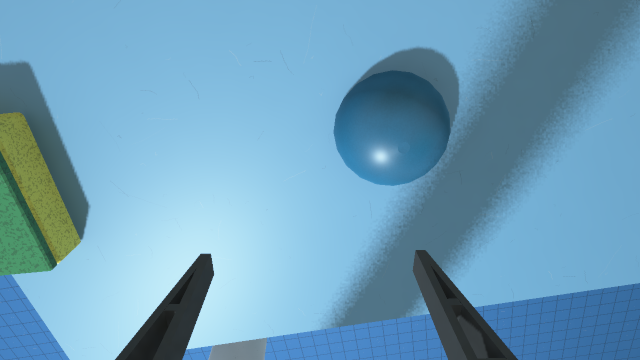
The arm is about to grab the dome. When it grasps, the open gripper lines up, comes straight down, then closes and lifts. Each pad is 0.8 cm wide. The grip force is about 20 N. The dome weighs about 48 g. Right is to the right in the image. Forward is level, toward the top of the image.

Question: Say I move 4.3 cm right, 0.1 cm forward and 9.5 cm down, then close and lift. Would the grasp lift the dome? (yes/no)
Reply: no

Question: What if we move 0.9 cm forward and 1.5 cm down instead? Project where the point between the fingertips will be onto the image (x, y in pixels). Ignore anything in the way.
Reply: [313, 210]

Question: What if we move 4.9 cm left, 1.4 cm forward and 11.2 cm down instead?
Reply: [227, 122]

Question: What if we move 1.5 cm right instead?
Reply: [362, 261]
